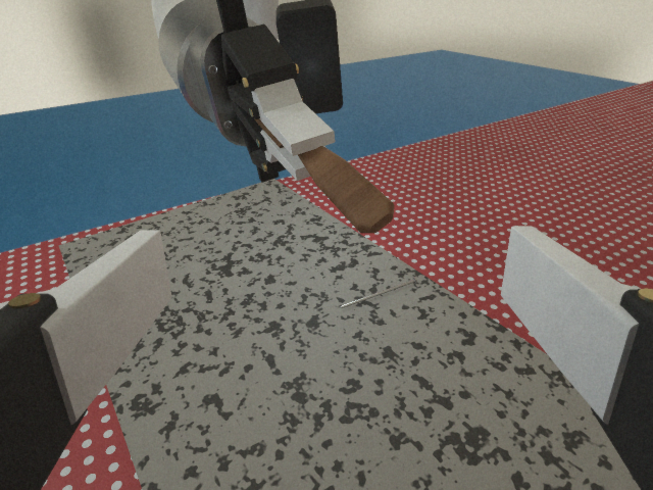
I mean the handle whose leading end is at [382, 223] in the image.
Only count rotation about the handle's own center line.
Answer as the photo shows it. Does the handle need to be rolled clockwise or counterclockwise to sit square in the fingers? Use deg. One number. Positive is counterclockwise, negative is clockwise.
-22
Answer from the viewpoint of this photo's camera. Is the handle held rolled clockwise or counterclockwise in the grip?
counterclockwise
